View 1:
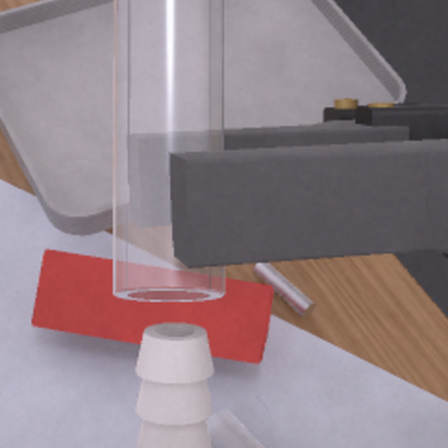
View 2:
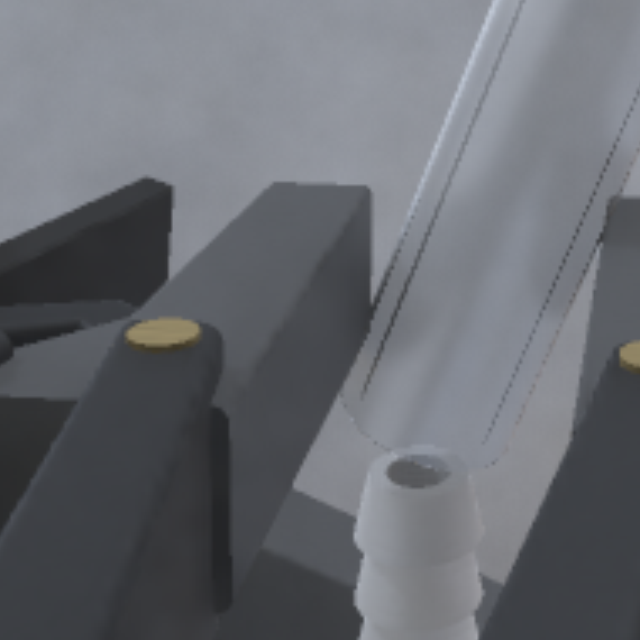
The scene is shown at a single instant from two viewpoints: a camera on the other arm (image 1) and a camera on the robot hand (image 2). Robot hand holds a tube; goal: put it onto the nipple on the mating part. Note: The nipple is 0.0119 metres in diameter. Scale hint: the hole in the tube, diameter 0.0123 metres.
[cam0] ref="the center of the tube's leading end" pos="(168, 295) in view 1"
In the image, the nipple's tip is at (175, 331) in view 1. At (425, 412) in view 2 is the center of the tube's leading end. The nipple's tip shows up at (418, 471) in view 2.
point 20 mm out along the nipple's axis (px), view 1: (176, 196)
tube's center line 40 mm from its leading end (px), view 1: (169, 29)
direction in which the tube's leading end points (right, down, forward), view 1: [0.00, 1.00, -0.04]
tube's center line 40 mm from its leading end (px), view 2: (586, 31)
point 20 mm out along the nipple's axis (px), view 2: (418, 267)
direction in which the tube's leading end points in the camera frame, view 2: [-0.37, 0.88, 0.31]
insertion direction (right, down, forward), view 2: [-0.03, 0.97, 0.23]
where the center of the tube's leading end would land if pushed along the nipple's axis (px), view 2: (425, 466)
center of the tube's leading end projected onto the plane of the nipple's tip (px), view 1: (168, 330)

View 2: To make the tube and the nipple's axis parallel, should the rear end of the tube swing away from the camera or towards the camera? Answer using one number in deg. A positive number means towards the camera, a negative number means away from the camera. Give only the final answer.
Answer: -8

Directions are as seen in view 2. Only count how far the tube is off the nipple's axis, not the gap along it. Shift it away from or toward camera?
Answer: Toward

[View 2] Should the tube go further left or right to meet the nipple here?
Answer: left

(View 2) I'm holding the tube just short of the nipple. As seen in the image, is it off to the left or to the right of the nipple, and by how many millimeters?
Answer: To the right, 0.6 mm

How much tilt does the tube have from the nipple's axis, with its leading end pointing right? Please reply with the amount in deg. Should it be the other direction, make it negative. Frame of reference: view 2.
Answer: -20

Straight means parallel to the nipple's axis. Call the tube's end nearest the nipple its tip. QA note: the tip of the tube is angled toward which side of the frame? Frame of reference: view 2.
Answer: Left

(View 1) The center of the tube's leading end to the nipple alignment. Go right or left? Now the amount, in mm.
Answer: right, 1.0 mm
